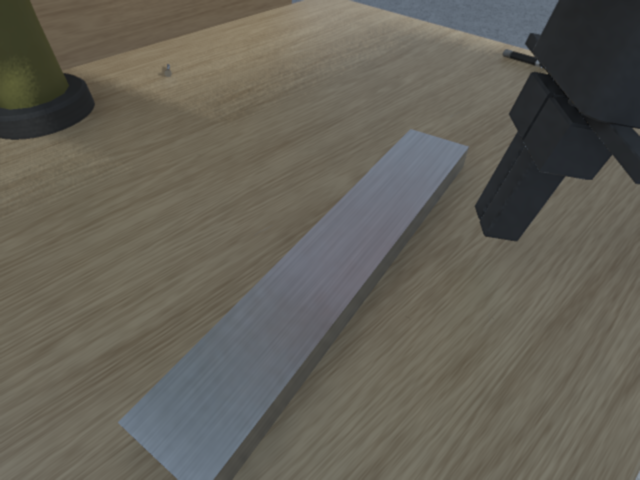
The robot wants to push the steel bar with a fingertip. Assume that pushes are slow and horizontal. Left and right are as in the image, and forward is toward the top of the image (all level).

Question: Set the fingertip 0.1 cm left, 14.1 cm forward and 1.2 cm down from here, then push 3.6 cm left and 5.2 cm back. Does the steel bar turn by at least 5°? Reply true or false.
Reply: false
